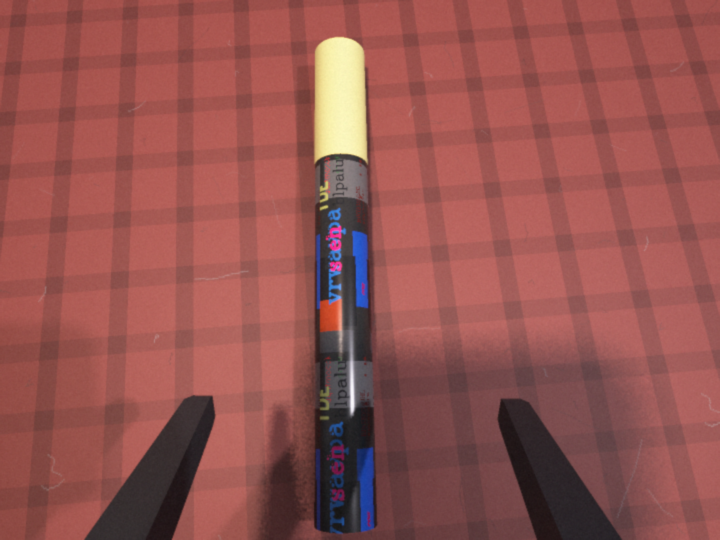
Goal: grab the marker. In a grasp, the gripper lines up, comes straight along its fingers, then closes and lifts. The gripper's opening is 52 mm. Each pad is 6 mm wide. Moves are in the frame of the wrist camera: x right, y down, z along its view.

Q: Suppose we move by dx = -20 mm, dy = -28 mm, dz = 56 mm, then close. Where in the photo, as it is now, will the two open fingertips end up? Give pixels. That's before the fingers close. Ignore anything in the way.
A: (202, 258) and (377, 260)

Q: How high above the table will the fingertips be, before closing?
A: 5 mm

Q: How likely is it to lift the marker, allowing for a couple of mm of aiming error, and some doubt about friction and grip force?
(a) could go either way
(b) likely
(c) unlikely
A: b

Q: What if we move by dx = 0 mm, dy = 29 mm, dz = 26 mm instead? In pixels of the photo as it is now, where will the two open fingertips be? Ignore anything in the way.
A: (246, 497) and (467, 499)
